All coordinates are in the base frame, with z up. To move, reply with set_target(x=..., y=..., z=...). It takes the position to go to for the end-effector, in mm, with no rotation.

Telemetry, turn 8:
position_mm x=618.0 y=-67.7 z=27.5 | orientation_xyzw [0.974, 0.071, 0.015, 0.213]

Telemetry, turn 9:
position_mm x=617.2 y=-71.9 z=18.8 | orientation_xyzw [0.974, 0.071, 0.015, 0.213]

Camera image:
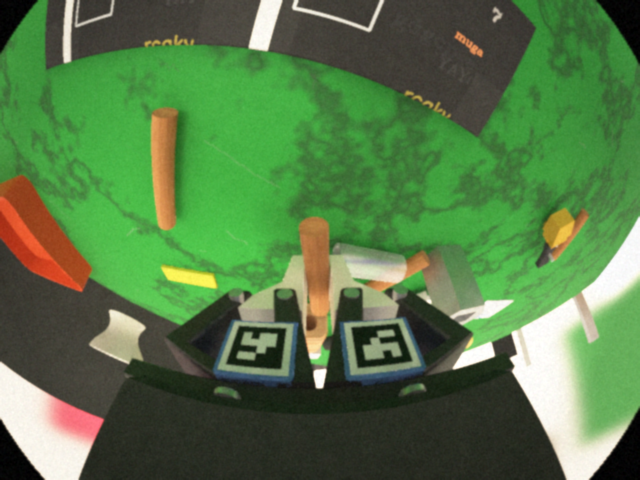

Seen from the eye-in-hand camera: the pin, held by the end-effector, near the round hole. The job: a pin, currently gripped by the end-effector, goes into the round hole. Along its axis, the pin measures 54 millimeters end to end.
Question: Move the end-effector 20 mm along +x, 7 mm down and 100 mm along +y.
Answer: set_target(x=637.2, y=28.1, z=11.8)
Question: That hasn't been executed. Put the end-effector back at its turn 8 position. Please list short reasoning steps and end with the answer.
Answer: Now at x=617.2 y=-71.9 z=18.8
Move by x=0.8 y=4.2 z=8.7
x: 617.2 + 0.8 = 618.0
y: -71.9 + 4.2 = -67.7
z: 18.8 + 8.7 = 27.5
So: set_target(x=618.0, y=-67.7, z=27.5)
